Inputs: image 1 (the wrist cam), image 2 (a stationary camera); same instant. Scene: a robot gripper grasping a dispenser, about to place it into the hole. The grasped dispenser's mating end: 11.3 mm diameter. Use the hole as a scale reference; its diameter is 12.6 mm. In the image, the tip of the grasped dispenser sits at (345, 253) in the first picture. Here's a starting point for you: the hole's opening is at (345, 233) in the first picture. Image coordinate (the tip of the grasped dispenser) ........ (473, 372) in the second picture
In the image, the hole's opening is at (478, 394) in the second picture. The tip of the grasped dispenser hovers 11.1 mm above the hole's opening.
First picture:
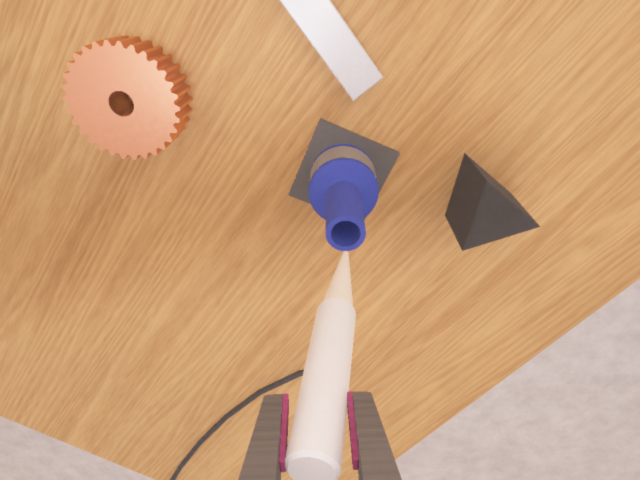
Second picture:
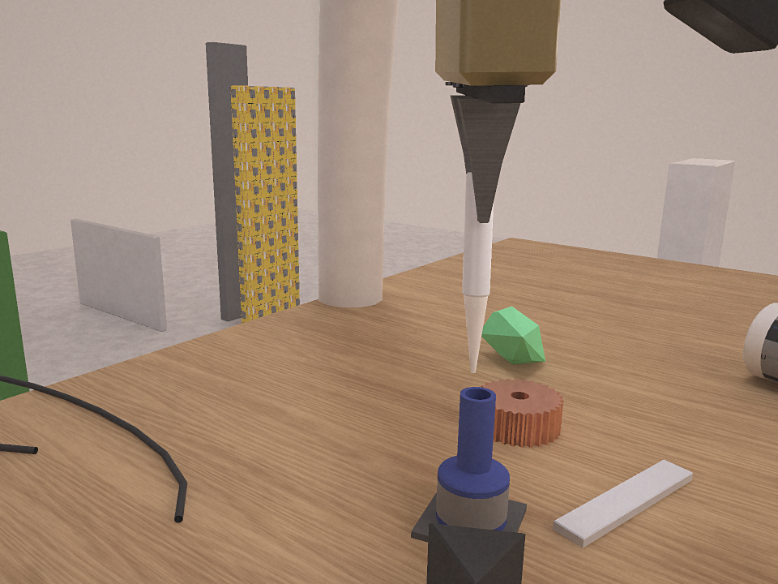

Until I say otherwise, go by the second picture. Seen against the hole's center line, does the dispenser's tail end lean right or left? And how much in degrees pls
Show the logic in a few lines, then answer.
Tip at (473, 372)
50 mm back along its center line: (476, 268)
If it were straight, that would be at (478, 270)
The difference has a component of 1.9 px left
At about 2.19 px/mm, that's 1.9 / 2.19 = 0.9 mm
Its tail end leans asin(0.9 / 50) = 1° that way, so its tip points right
Answer: left, 1°

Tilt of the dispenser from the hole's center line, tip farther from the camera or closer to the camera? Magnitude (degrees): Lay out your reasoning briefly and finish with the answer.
Tip at (473, 372)
50 mm back along its center line: (476, 268)
If it were straight, that would be at (478, 270)
The difference has a component of 2.7 px farther from the camera
At about 0.51 px/mm, that's 2.7 / 0.51 = 5.3 mm
Its tail end leans asin(5.3 / 50) = 6° that way, so its tip points closer to the camera
Answer: closer, 6°

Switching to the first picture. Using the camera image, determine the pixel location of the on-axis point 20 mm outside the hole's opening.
(346, 259)

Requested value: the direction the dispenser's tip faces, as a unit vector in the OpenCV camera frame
[0.13, -0.49, 0.86]

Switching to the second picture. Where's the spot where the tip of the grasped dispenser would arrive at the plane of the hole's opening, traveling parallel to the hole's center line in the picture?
(471, 393)

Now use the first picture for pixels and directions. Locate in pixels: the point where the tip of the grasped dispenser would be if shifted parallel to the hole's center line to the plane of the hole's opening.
(345, 240)
